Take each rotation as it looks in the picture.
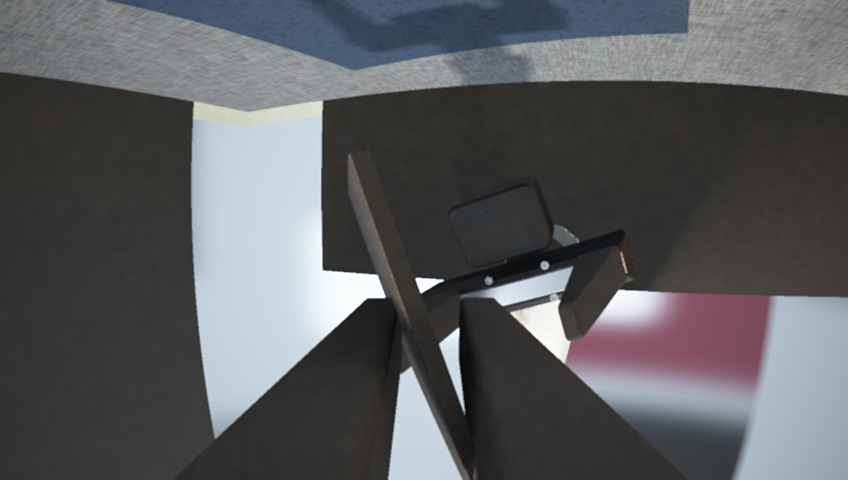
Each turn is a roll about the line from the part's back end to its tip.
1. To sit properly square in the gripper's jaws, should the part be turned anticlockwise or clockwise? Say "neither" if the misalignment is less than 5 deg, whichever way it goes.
clockwise
